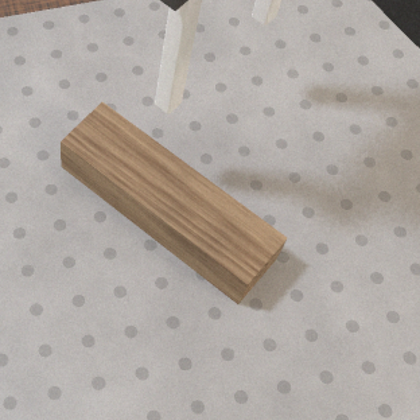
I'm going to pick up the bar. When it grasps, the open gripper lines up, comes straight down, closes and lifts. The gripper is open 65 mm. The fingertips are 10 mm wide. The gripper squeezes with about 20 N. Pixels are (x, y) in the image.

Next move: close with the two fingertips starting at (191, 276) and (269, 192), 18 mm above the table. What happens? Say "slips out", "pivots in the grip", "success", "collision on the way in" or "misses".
success
